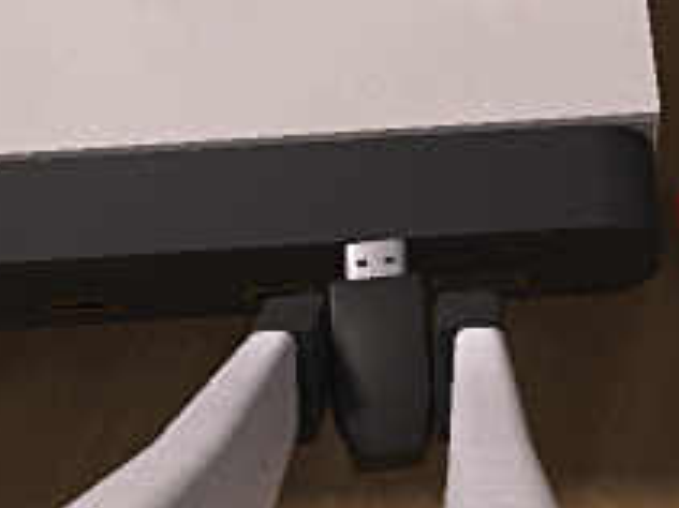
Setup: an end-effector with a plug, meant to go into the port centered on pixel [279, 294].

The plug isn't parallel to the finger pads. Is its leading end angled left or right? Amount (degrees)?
left, 6°

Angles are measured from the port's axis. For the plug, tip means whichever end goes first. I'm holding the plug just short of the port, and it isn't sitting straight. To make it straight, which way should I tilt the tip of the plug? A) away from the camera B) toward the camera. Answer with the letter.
B

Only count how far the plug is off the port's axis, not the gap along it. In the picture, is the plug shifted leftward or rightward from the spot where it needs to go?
It's shifted rightward.

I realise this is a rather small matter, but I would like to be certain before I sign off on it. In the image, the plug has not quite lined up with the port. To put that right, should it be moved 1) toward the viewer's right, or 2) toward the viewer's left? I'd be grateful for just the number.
2

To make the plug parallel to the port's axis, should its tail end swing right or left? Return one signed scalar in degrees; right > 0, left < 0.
-3

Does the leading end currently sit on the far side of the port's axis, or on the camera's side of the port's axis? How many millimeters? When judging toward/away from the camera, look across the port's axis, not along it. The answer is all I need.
camera's side, 24.8 mm

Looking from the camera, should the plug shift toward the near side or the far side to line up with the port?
Far side
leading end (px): (374, 245)
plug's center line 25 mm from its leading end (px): (386, 421)
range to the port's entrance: 20.0 cm
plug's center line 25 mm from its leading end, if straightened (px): (372, 435)
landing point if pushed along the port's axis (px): (374, 233)
